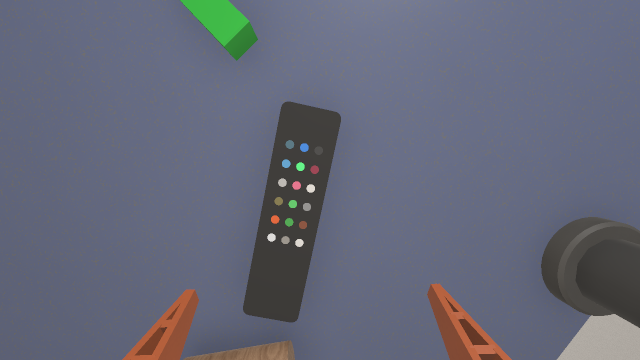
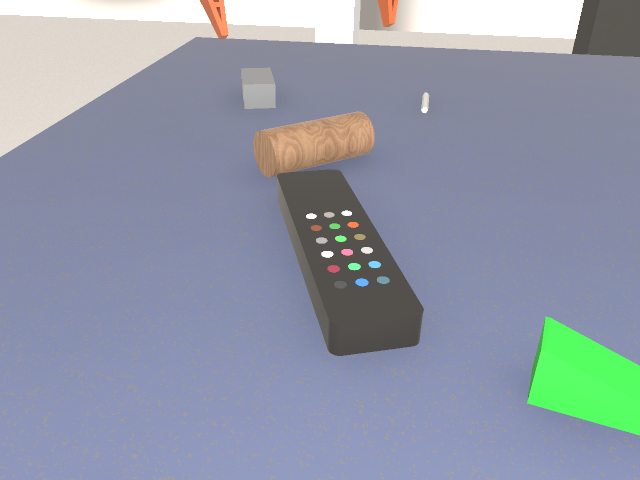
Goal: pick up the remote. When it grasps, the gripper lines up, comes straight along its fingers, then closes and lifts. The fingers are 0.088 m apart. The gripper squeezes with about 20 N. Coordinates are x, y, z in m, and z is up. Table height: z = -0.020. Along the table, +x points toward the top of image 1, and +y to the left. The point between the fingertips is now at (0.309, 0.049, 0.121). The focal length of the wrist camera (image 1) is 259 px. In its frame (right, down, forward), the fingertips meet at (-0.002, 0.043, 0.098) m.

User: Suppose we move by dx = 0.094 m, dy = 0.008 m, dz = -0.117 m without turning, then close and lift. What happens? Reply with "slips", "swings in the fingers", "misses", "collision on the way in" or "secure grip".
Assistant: misses

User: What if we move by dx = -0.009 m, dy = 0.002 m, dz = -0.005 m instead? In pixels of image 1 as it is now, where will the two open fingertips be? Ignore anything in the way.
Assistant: (198, 309) and (417, 304)
